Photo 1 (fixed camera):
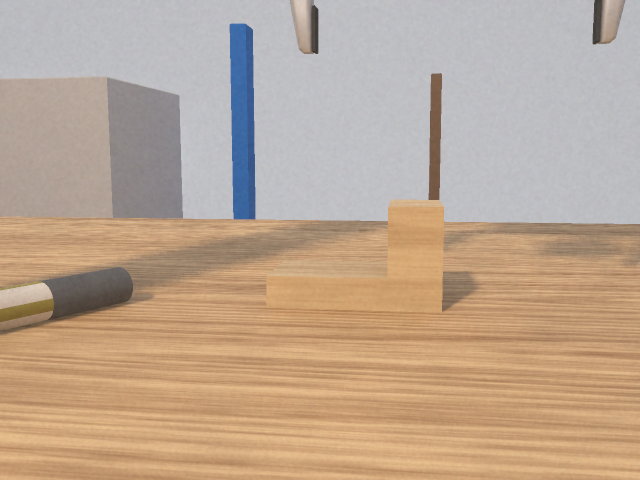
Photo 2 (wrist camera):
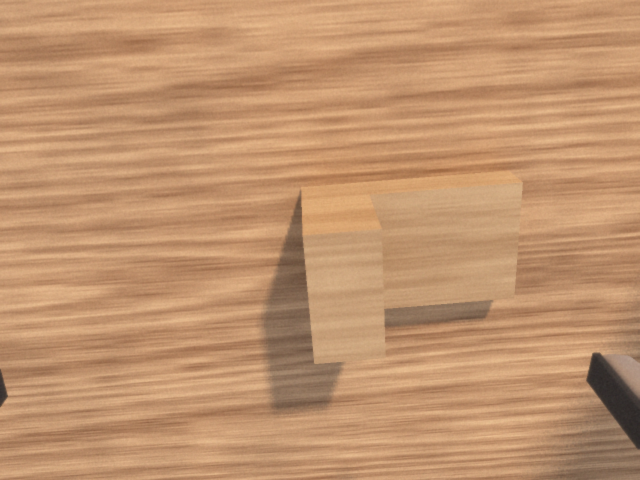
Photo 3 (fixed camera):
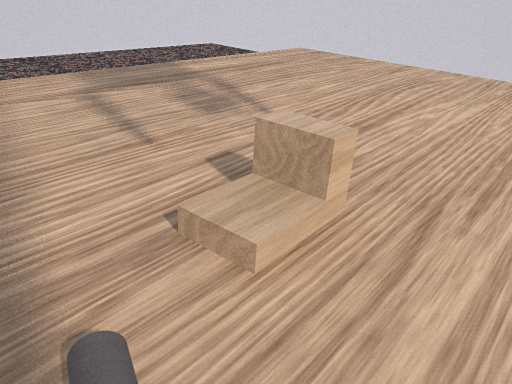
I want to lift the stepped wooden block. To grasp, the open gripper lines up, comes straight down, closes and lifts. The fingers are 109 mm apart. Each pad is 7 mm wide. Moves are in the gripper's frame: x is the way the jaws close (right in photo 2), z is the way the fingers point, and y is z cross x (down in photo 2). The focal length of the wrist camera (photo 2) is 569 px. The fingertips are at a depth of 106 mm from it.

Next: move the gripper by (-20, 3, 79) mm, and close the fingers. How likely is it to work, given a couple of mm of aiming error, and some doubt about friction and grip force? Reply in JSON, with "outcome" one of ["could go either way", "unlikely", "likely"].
{"outcome": "could go either way"}

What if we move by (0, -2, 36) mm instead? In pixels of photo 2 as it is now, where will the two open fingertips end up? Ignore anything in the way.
(73, 279) and (521, 270)

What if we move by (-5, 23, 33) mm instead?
(65, 373) and (491, 362)
